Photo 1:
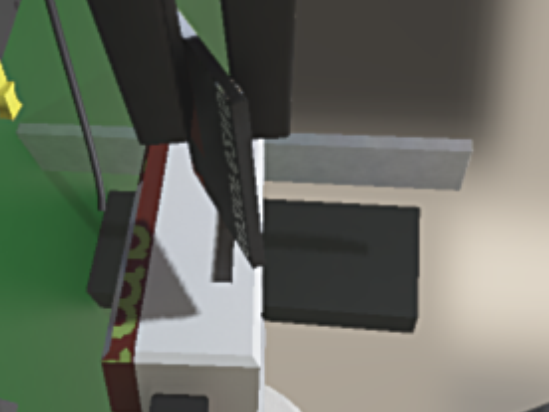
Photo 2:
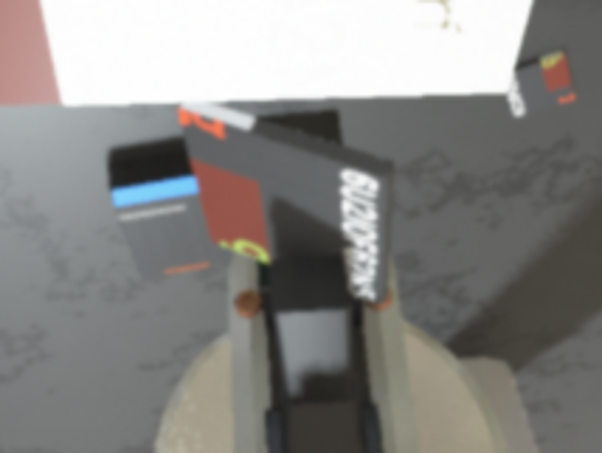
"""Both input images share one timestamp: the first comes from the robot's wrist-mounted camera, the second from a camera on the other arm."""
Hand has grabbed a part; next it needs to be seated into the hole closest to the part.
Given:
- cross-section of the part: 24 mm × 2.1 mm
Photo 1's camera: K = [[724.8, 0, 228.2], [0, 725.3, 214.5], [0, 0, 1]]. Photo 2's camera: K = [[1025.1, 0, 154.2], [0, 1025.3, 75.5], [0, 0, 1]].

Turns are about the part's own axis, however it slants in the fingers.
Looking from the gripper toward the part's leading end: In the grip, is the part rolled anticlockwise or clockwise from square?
Anticlockwise

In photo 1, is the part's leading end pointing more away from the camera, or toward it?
Away

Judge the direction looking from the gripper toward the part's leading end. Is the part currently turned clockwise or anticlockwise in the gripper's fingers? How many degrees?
26 degrees anticlockwise
